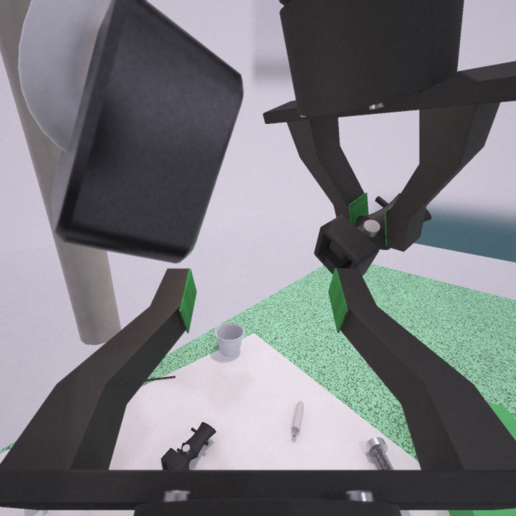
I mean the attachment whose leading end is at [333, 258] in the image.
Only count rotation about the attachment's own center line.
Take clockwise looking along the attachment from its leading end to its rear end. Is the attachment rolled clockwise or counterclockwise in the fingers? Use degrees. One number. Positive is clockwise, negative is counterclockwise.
28
